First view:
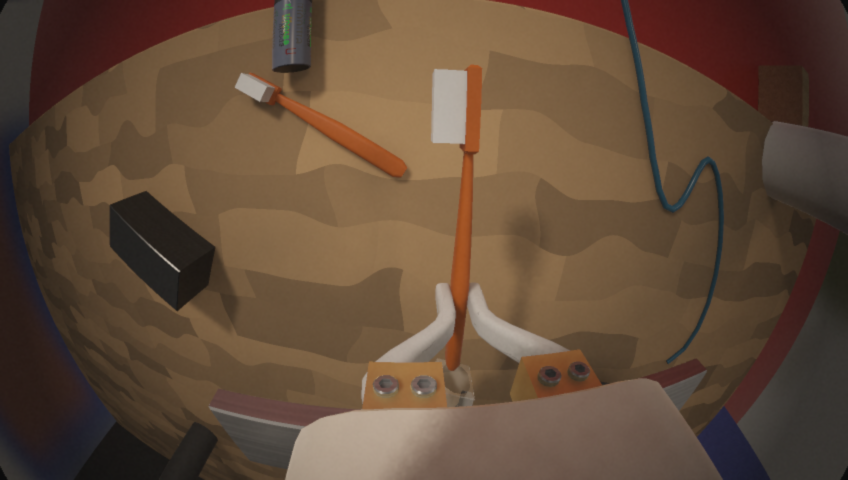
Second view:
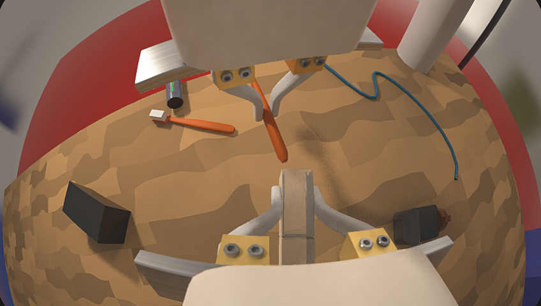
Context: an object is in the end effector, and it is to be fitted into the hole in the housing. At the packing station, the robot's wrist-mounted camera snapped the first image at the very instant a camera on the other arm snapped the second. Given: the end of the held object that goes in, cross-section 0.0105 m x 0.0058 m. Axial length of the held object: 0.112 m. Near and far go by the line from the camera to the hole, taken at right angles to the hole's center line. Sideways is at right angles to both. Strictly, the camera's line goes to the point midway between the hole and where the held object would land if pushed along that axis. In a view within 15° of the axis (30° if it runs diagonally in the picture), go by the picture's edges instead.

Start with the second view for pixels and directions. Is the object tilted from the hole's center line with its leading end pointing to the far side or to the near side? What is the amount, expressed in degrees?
3° to the far side
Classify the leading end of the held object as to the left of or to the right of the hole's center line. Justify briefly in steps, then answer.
Leading end at (285, 160), hole at (294, 173)
Gap along the axis ≈ 7.7 mm
Pushed straight in, it lands at (285, 173)
Its miss has a component of 9.3 px left
Scale that way ≈ 1.72 px/mm
Offset = 9.3 / 1.72 = 5.4 mm
=> Left
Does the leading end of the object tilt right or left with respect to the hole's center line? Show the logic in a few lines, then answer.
Leading end at (285, 160)
50 mm back along its center line: (259, 97)
If it were straight, that would be at (283, 94)
The difference has a component of 23.4 px left
At about 1.41 px/mm, that's 23.4 / 1.41 = 16.6 mm
Its back end leans asin(16.6 / 50) = 19° that way, so its leading end points right
=> Right
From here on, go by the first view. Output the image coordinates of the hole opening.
(455, 378)
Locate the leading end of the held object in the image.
(451, 365)
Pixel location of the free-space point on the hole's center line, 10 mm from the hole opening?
(465, 363)
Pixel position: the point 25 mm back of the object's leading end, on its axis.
(456, 320)
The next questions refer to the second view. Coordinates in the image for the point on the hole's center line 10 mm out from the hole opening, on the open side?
(293, 157)
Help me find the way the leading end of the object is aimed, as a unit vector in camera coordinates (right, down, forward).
[0.33, 0.88, -0.34]
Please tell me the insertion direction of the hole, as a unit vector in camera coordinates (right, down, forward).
[-0.01, 0.93, -0.38]
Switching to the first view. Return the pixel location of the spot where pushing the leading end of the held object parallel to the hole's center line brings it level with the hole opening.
(444, 376)
